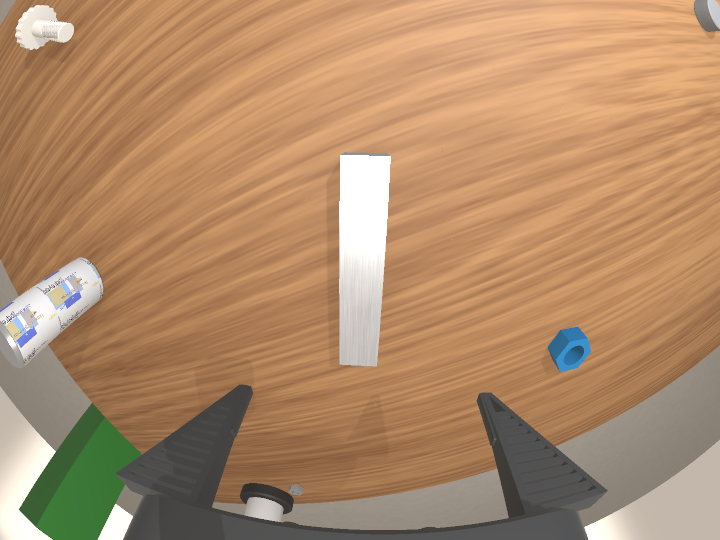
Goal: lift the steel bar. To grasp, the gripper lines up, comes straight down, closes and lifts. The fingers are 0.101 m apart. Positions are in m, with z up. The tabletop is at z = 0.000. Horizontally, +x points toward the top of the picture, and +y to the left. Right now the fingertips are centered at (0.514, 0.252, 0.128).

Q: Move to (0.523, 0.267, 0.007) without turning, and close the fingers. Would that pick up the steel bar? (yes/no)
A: yes

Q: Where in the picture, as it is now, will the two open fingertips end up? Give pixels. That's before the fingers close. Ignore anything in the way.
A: (283, 264) and (417, 267)

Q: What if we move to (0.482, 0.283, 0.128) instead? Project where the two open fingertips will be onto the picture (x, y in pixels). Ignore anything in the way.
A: (213, 423) and (403, 441)

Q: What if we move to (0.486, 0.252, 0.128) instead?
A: (264, 427) and (464, 433)
